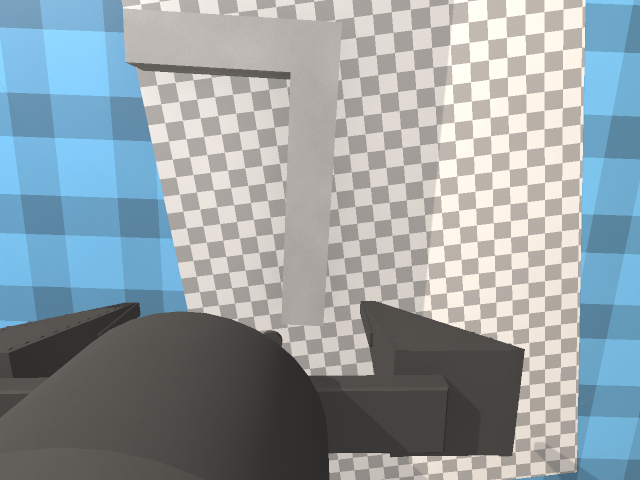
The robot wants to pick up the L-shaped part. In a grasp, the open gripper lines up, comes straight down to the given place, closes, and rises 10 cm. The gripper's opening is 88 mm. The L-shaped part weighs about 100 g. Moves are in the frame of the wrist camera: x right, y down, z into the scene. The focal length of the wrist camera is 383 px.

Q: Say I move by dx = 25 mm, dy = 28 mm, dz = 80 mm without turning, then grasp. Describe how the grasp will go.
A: The fingers miss it, and close on air.

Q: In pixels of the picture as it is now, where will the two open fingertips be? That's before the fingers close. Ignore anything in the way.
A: (242, 331) and (386, 330)

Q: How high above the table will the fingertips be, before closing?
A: 6 mm

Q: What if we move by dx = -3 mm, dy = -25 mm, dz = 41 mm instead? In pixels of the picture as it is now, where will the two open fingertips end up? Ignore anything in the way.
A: (172, 244) and (345, 243)

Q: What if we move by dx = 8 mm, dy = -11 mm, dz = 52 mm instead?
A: (200, 271) and (364, 270)
